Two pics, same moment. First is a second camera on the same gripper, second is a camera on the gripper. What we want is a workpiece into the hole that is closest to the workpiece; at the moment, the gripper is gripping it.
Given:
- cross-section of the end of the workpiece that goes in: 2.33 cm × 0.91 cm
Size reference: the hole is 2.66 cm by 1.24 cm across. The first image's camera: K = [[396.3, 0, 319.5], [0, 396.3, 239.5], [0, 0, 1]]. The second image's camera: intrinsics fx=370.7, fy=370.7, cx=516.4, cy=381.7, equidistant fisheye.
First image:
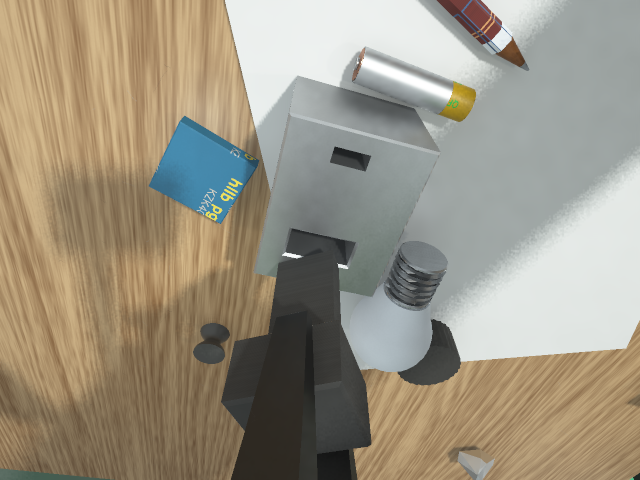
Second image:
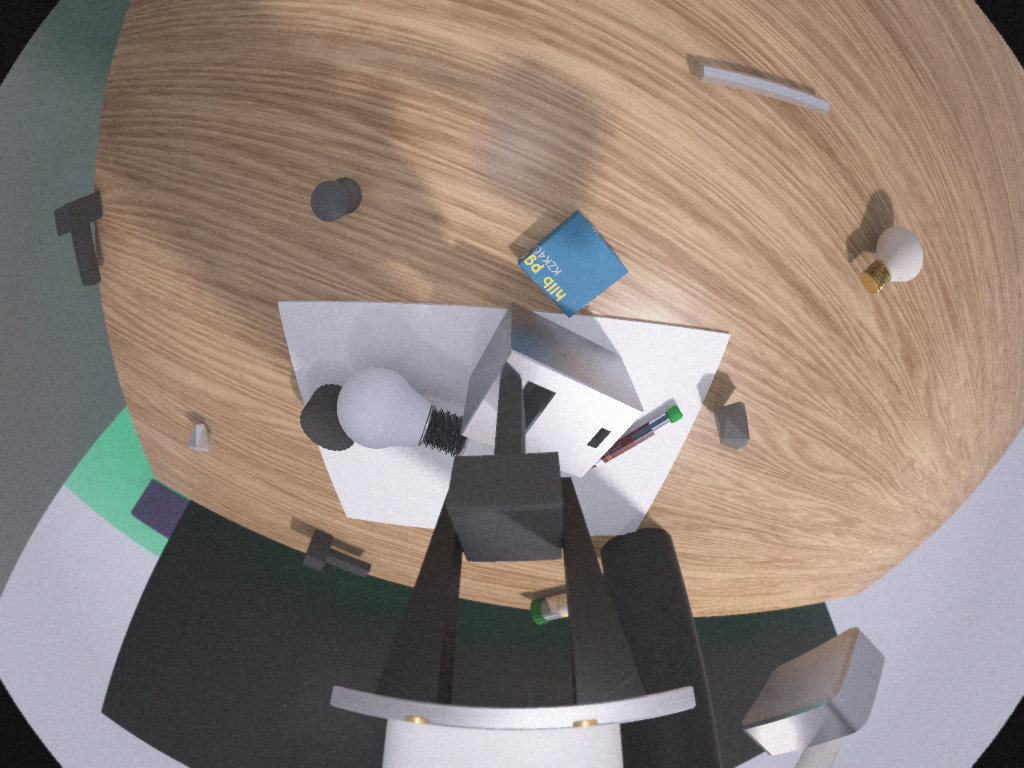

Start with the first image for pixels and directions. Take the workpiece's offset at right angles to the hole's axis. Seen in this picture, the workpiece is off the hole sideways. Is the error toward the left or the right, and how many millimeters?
Toward the left, 4.5 mm
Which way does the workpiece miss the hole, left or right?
left
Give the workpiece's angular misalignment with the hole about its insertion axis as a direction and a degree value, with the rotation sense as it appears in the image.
anticlockwise 32 deg
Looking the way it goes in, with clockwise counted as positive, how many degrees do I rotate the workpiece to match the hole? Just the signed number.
+32
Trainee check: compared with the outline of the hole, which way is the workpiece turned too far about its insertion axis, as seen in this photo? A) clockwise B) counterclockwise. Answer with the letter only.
B
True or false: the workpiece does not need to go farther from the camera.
True
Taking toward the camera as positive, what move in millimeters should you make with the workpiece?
7.4 mm
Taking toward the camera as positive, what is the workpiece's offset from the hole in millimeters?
-7.4 mm
